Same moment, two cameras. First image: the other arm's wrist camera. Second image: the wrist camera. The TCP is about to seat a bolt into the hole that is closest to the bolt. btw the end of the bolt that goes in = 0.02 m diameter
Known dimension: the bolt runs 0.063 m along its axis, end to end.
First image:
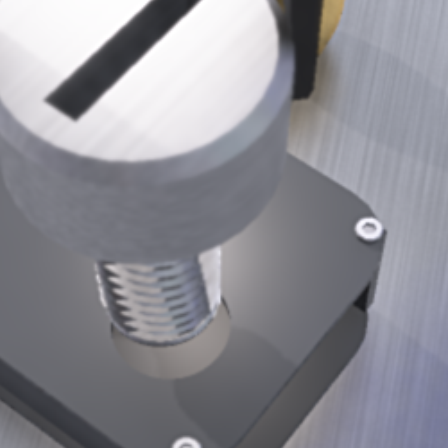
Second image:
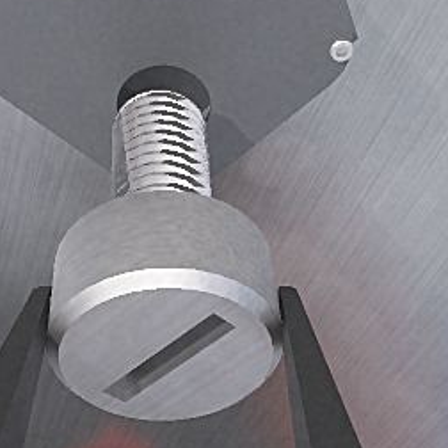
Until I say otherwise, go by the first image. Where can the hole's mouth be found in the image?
(170, 324)
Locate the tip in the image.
(161, 297)
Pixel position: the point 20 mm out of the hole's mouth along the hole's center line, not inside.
(161, 267)
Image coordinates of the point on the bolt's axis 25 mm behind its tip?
(152, 216)
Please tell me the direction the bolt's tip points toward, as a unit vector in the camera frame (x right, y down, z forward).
[-0.04, 0.43, 0.90]
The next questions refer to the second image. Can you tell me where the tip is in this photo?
(159, 126)
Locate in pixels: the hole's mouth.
(163, 106)
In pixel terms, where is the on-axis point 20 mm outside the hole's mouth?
(163, 162)
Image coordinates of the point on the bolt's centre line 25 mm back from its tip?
(161, 203)
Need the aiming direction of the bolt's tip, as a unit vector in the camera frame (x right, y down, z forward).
[-0.05, -0.71, 0.70]
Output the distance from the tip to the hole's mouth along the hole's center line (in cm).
0.9
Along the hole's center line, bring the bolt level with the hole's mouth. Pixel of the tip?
(160, 103)
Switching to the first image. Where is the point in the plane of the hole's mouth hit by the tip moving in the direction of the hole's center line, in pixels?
(165, 320)
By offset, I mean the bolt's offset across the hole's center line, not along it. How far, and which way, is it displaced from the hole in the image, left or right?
1 mm left
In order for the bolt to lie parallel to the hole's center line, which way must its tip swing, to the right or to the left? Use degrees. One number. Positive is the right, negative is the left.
+2
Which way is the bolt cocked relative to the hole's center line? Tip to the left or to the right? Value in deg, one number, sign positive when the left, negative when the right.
+2
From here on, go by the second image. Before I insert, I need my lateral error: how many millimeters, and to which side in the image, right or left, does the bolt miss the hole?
1 mm, left
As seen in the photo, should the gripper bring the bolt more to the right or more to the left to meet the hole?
It should bring it more to the right.
